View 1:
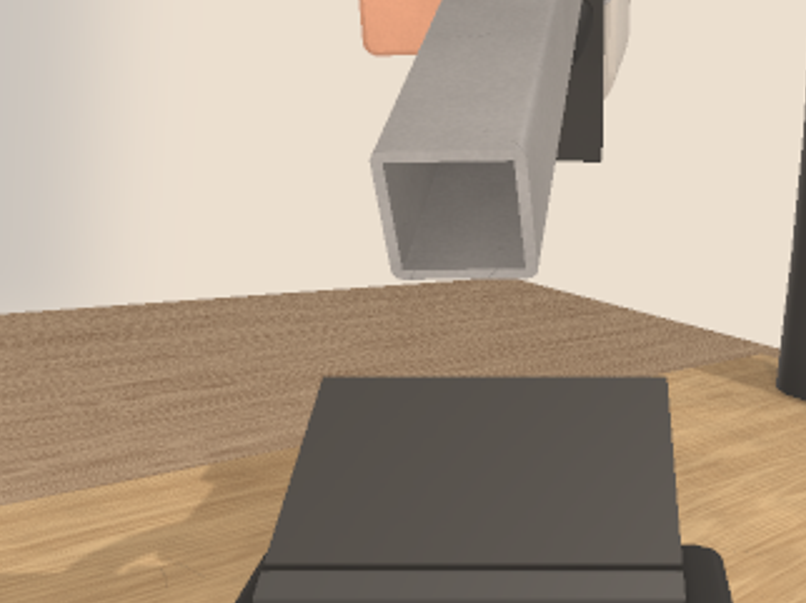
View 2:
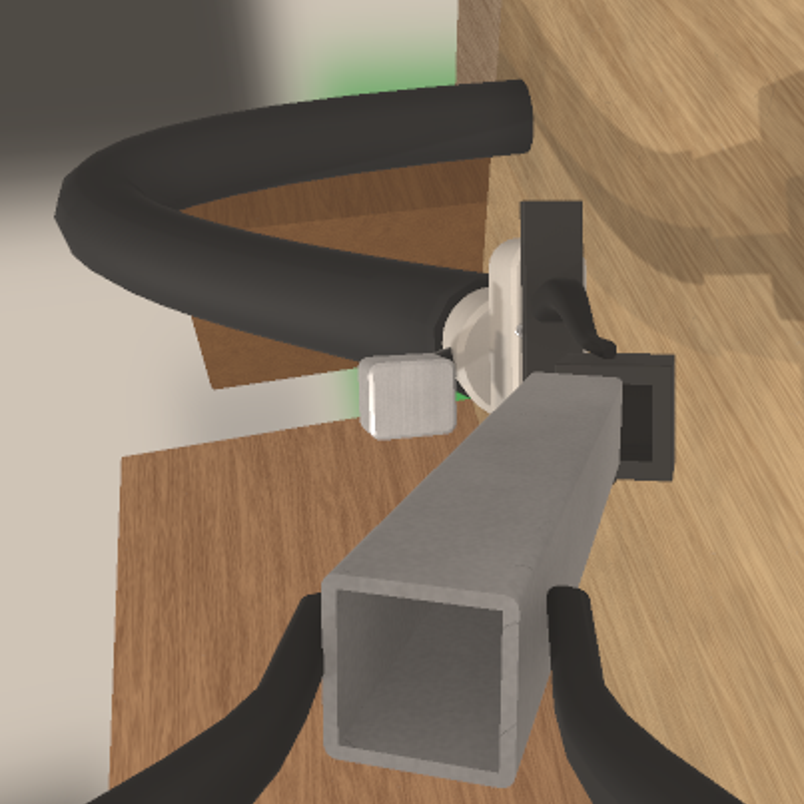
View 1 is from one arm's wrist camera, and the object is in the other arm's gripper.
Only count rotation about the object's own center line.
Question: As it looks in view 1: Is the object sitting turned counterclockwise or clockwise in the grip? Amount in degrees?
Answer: 3 deg counterclockwise
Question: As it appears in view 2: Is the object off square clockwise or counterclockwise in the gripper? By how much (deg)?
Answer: 3 deg clockwise
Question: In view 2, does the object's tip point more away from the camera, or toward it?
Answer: away
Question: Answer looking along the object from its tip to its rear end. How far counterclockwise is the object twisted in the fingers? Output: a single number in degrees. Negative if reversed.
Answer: 3
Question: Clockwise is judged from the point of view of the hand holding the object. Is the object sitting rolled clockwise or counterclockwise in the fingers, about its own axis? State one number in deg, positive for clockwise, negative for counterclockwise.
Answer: 3
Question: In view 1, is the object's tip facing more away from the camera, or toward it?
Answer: toward
